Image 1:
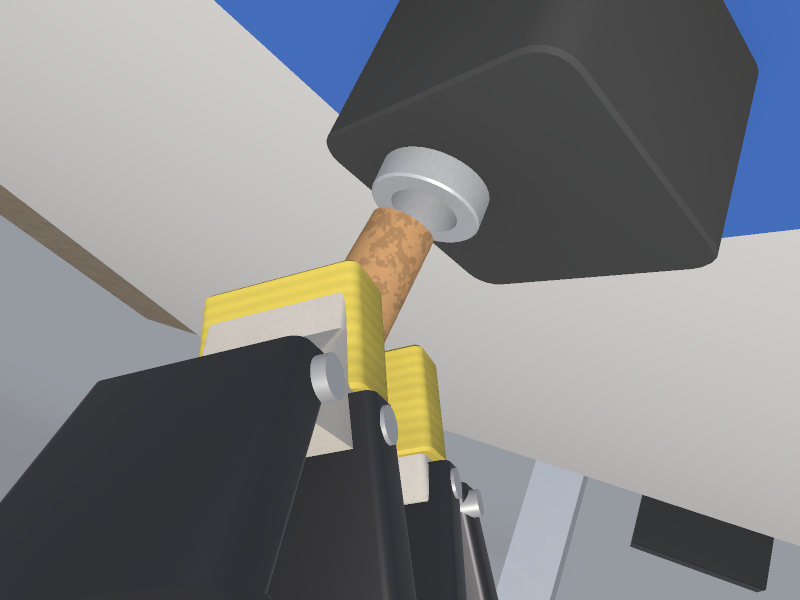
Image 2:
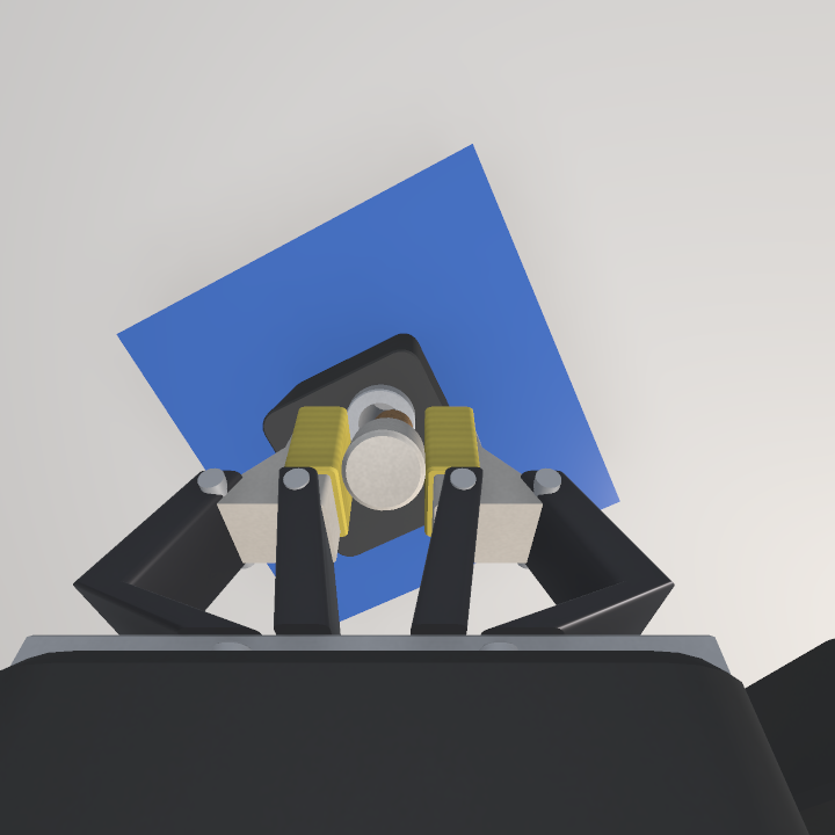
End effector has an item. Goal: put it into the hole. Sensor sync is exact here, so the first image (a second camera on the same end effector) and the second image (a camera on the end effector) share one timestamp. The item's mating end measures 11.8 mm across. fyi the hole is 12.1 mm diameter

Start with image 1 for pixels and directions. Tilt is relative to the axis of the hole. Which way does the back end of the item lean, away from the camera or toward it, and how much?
Away from the camera, 3 degrees.
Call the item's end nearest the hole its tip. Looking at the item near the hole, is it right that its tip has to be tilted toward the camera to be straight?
No
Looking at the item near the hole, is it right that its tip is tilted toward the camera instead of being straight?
Yes
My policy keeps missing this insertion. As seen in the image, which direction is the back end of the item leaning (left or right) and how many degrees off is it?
Left, 4 degrees
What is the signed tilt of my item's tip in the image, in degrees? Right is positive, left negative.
4°
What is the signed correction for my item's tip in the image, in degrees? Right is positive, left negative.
-4°
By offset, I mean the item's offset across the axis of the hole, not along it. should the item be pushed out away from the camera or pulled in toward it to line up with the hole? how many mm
pushed out away from the camera, 3 mm
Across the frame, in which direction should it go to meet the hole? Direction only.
right
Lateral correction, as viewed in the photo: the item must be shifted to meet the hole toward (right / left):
Right
